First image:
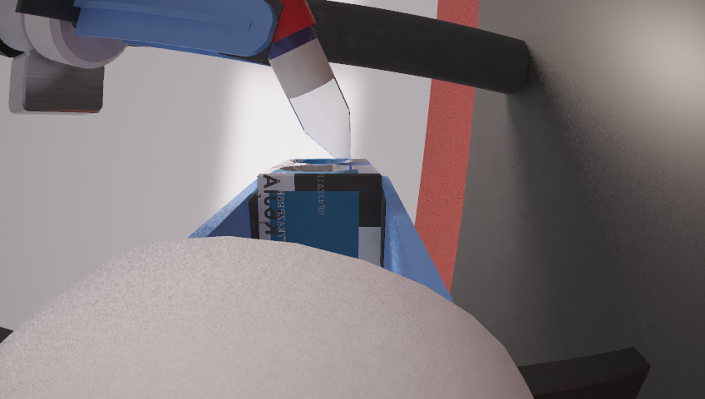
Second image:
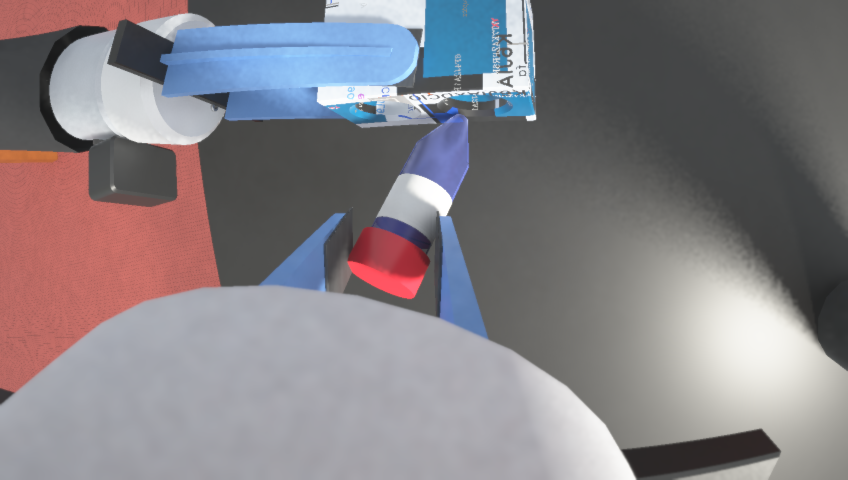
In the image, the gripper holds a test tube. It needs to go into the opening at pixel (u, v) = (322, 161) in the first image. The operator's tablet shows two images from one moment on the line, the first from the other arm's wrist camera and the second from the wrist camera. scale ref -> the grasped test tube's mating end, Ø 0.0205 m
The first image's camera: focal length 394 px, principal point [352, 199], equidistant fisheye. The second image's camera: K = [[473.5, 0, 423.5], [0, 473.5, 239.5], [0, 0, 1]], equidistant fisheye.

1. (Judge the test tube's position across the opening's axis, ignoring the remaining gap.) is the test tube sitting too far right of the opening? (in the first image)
yes
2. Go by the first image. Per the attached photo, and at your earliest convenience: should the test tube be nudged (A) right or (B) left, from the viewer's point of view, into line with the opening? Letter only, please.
B
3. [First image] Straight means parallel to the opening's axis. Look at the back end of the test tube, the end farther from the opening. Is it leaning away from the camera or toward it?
Toward it
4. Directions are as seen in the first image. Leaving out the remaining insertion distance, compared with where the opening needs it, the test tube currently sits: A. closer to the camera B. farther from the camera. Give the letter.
A
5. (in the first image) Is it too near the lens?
Yes
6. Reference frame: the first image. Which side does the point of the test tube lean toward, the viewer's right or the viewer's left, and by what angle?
The viewer's right, 24°
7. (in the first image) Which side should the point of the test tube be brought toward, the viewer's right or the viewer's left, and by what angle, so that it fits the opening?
The viewer's left, 24°
